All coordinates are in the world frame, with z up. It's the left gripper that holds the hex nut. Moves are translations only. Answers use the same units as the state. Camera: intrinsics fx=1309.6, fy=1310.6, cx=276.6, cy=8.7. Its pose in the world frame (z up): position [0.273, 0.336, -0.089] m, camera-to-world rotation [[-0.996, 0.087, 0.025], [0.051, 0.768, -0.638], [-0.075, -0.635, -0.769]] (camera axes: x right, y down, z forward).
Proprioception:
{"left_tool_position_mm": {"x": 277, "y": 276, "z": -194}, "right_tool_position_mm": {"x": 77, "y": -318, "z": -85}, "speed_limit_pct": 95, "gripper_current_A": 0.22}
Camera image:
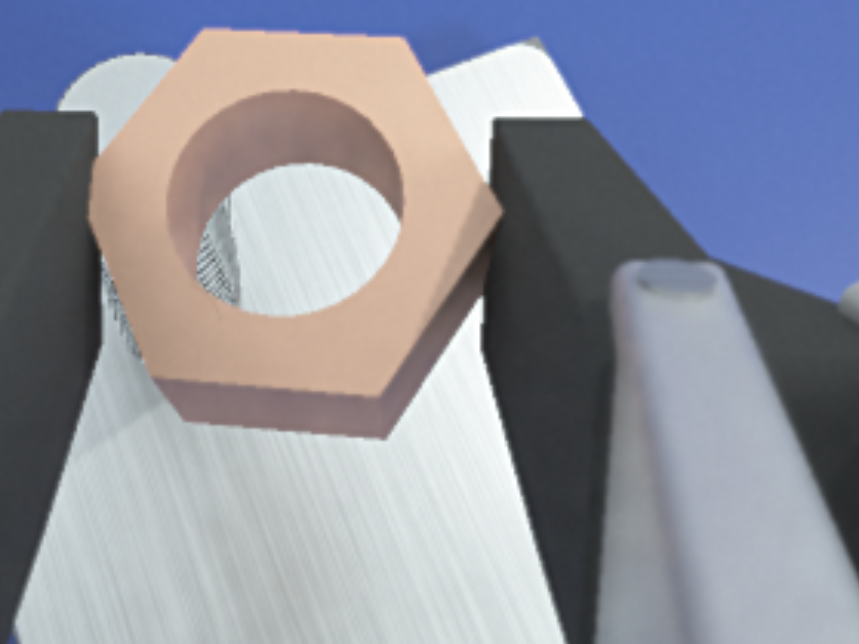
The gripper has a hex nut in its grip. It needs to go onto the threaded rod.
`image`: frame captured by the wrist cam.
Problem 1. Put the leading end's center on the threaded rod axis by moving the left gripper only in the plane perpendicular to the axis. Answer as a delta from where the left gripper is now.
{"x": 17, "y": -19, "z": 5}
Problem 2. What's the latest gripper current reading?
0.22 A
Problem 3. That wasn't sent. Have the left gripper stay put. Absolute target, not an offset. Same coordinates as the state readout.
{"x": 277, "y": 276, "z": -194}
